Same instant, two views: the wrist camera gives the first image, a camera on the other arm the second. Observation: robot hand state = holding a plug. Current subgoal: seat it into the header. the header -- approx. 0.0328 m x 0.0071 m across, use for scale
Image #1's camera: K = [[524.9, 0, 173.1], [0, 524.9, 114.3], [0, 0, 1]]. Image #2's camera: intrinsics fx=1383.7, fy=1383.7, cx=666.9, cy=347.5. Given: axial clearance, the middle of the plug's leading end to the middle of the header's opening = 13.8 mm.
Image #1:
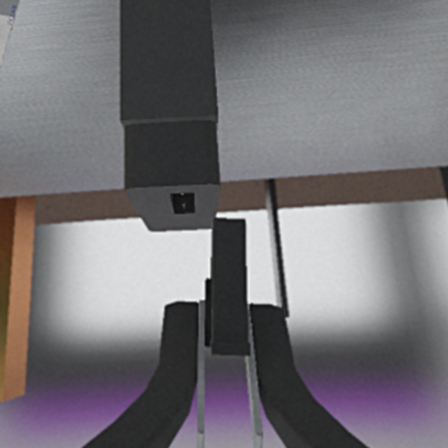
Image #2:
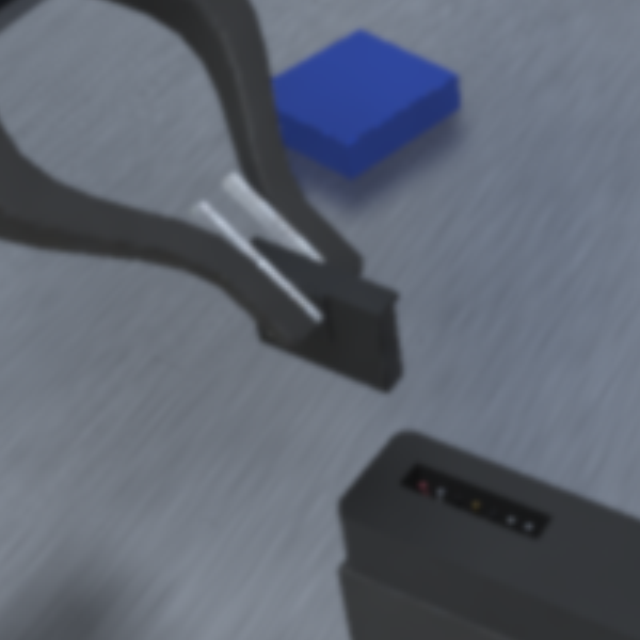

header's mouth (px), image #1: (183,204)
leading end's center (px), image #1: (226,226)
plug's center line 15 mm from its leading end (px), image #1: (226,295)
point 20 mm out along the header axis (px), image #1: (186,271)
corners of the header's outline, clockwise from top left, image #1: (168,193), (194,192), (195,213), (174,214)
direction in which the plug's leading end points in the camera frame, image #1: [0.03, -0.95, 0.32]
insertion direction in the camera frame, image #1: [-0.04, -0.93, 0.36]
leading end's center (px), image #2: (331,358)
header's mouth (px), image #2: (475,500)
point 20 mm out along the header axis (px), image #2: (470,434)
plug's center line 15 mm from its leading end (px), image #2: (322,309)
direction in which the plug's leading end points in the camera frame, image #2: [-0.06, 0.67, 0.74]
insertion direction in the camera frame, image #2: [-0.05, 0.72, 0.69]
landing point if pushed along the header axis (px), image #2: (338,402)
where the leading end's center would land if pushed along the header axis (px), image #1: (222,168)
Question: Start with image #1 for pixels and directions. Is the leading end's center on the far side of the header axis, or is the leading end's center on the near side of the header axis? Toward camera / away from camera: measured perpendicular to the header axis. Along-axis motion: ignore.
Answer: near side
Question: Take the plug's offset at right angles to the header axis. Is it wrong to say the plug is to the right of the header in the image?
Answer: No
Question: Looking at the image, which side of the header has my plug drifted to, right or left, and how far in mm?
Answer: Right, 11.0 mm
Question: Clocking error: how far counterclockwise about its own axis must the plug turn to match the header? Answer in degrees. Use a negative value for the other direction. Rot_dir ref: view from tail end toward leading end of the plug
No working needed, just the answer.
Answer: 0.0
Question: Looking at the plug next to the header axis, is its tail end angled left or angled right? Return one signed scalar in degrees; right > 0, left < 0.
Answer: -3.9
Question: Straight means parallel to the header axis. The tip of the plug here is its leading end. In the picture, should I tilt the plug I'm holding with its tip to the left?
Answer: Yes
